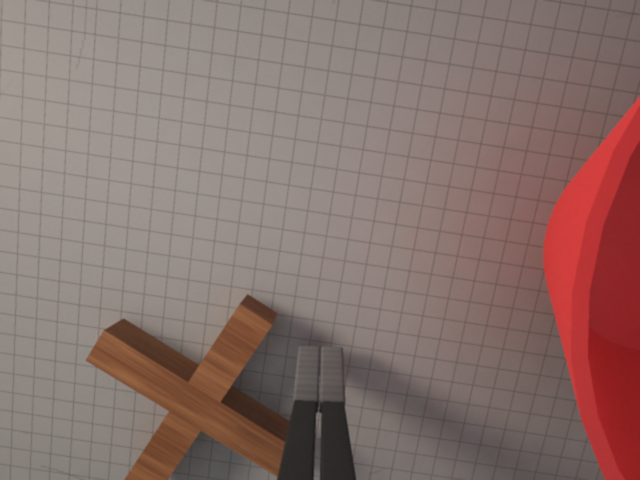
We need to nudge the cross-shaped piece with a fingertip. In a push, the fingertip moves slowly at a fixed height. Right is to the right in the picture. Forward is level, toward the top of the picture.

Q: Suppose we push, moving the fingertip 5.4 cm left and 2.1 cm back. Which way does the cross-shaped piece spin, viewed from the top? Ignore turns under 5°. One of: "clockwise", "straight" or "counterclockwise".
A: straight
